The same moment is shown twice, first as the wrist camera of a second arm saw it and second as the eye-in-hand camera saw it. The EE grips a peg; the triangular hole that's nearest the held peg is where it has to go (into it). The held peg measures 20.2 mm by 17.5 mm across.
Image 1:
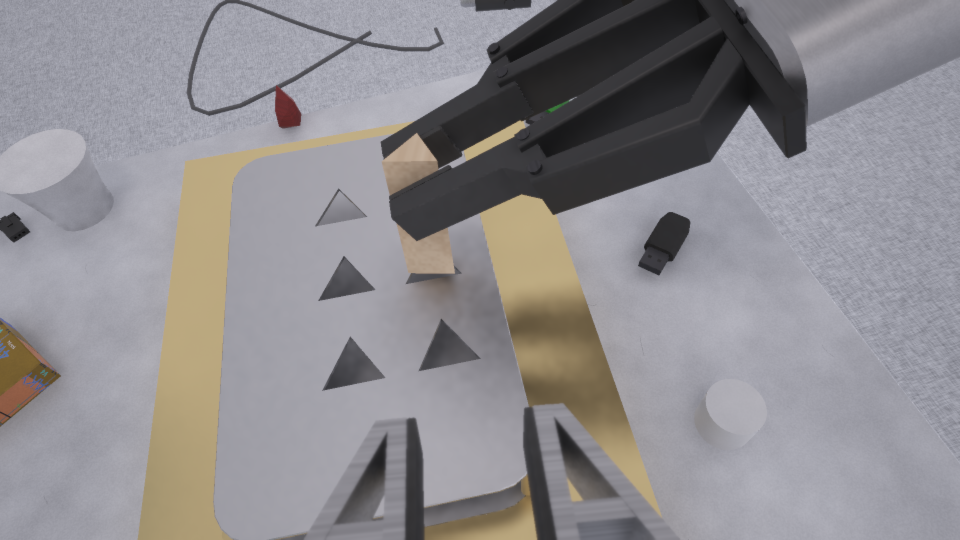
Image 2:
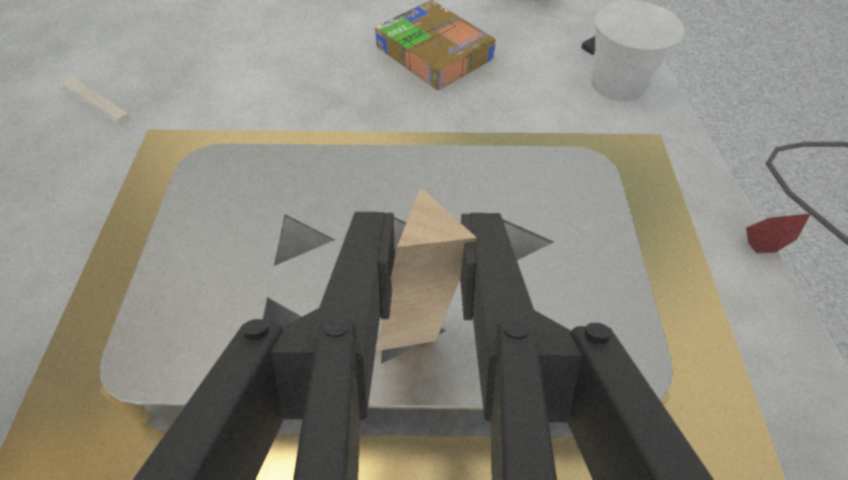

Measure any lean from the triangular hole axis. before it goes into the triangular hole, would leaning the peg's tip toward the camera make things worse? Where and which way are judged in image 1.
yes
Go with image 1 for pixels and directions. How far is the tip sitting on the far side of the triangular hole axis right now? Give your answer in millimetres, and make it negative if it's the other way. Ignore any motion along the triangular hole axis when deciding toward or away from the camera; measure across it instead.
-0.5
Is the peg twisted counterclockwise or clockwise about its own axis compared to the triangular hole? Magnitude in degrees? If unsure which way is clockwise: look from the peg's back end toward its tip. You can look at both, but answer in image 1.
15° clockwise
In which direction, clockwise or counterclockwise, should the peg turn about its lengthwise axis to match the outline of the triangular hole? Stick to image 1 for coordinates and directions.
counterclockwise
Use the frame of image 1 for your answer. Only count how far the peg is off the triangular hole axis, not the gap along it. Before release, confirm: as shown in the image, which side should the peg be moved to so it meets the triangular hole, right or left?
Left
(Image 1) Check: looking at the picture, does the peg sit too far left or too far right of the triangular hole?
Too far right
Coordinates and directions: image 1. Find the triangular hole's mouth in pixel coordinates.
[431, 265]
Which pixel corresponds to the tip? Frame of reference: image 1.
[433, 263]
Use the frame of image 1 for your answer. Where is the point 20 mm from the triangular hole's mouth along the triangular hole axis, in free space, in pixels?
[425, 237]
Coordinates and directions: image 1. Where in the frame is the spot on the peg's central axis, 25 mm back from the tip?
[425, 220]
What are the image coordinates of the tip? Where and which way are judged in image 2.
[402, 329]
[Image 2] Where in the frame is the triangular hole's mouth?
[404, 330]
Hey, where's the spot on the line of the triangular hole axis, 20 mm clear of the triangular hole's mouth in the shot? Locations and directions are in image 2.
[402, 299]
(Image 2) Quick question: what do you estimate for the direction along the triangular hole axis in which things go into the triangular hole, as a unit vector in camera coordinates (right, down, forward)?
[0.00, 0.60, 0.80]
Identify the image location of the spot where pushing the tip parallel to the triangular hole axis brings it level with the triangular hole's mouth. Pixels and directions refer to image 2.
[402, 332]
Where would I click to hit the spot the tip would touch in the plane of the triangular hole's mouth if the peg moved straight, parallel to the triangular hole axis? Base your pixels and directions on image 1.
[433, 265]
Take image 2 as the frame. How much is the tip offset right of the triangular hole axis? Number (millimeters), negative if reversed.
-0.6
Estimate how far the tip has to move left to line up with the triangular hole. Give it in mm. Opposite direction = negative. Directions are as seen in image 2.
-0.6
